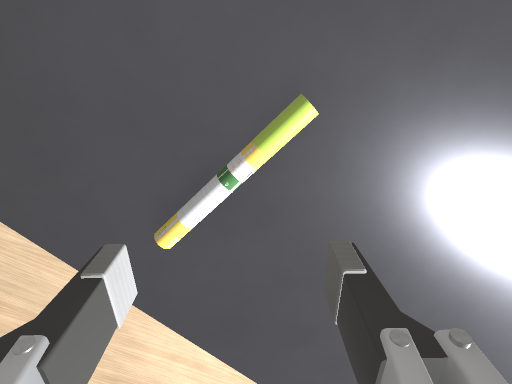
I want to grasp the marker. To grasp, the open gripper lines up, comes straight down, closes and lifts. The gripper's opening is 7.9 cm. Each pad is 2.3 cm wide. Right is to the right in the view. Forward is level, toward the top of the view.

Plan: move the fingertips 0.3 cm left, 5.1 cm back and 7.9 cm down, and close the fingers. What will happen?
A finger hits the marker on the way in.
